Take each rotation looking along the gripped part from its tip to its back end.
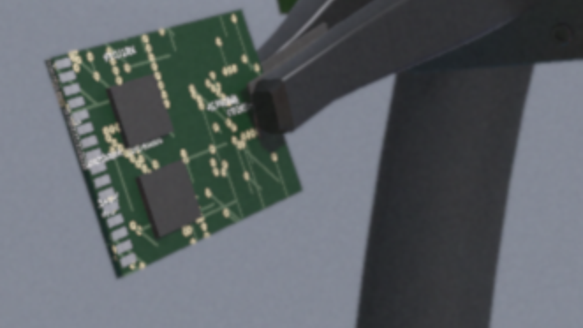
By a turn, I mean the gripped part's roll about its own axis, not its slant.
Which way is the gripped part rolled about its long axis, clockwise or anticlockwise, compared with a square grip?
anticlockwise
